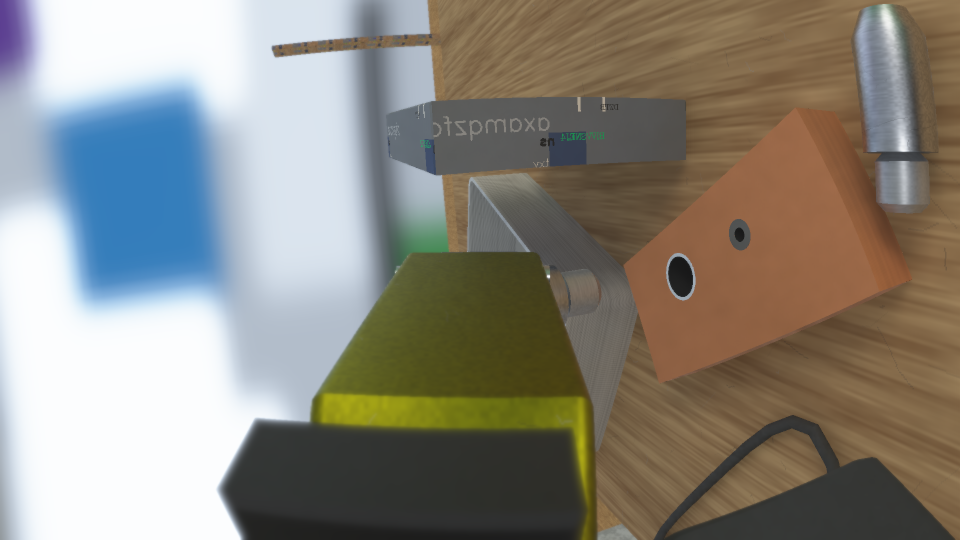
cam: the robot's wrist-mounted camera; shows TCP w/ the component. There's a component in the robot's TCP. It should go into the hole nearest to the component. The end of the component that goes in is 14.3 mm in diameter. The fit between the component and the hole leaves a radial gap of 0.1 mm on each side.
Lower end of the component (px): [593, 290]
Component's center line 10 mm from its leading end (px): [565, 294]
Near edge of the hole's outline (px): [692, 274]
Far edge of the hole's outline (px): [668, 278]
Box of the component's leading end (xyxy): [586, 274, 601, 305]
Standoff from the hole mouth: 35.9 mm
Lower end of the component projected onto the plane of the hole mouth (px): [681, 274]

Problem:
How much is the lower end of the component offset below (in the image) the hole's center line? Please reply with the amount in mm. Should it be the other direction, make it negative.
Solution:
-0.7

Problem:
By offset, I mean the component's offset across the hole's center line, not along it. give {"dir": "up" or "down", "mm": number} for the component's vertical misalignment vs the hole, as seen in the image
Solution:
{"dir": "up", "mm": 0.7}

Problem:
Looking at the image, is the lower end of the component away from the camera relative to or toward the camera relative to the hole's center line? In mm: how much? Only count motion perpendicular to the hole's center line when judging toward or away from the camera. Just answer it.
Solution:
0.7 mm toward

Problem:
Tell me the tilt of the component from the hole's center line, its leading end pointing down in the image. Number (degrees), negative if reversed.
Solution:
0.0
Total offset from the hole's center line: 1.0 mm
